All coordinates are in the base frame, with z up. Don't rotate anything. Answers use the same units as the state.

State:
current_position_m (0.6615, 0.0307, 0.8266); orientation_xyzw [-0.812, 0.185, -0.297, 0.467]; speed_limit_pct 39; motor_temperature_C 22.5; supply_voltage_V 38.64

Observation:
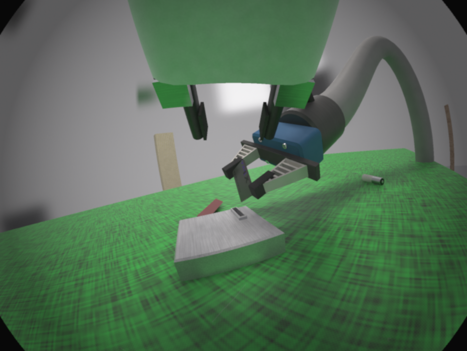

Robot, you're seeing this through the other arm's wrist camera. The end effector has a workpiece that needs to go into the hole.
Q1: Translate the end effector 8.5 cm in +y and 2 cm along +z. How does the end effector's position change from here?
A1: (0.0000, 0.0850, 0.0200)
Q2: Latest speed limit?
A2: 39%
